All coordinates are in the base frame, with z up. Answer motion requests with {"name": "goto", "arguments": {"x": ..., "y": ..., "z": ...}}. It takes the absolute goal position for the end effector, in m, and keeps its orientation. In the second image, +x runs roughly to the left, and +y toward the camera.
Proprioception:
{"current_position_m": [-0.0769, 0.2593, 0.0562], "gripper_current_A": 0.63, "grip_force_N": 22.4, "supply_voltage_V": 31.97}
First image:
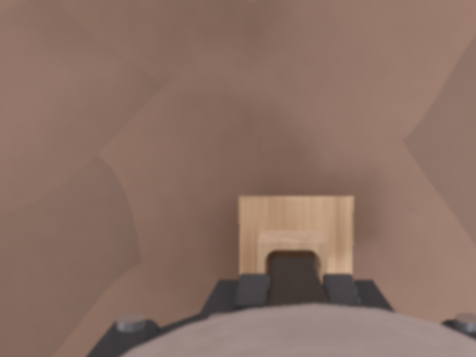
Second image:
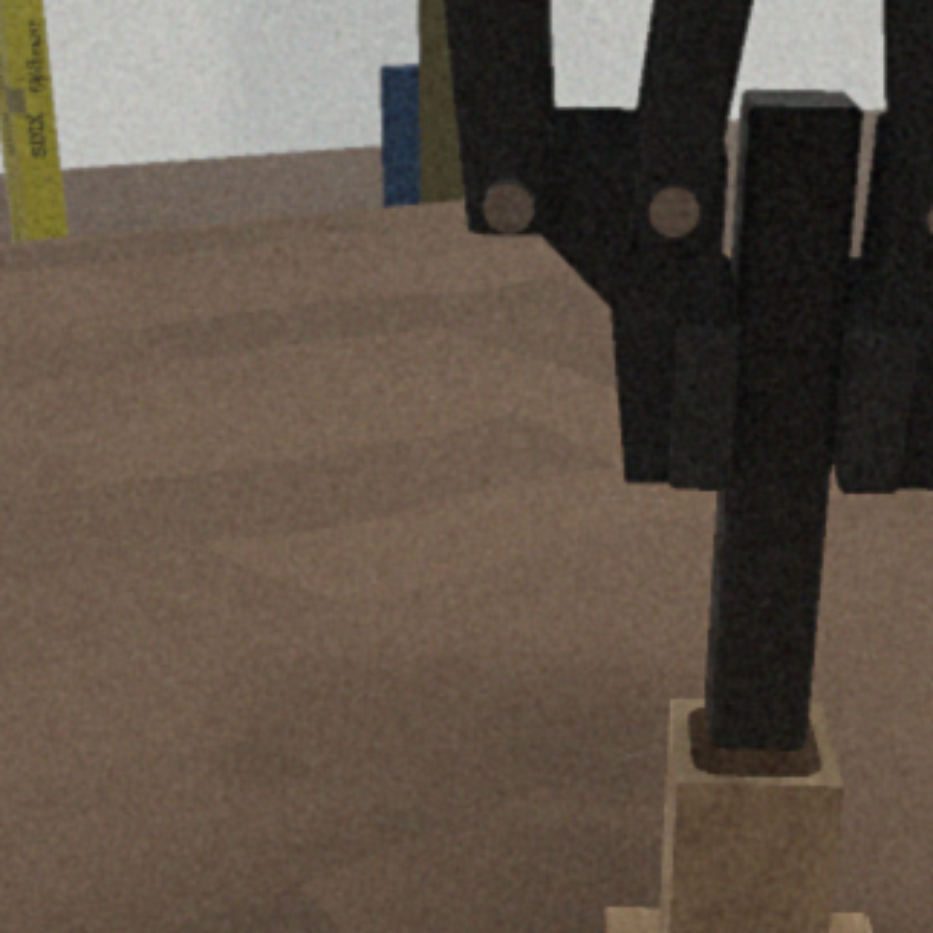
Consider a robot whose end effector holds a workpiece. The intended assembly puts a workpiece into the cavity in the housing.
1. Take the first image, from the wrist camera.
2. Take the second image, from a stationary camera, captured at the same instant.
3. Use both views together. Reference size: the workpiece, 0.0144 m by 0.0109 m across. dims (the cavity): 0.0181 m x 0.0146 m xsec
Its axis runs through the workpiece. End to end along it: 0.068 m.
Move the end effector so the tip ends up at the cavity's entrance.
{"name": "goto", "arguments": {"x": -0.0769, "y": 0.2595, "z": 0.0541}}
